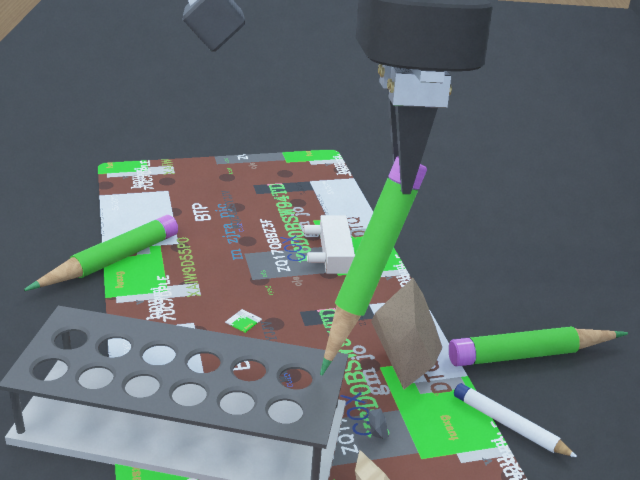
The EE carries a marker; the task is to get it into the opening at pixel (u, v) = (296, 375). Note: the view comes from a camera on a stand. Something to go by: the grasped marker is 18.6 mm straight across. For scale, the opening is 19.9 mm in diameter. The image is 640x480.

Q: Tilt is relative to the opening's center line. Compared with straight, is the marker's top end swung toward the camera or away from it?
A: The top end is swung away from the camera.
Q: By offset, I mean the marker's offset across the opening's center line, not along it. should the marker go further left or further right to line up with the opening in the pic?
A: further left
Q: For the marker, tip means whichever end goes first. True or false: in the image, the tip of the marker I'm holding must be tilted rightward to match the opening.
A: True
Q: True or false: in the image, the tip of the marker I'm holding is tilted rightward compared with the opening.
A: False
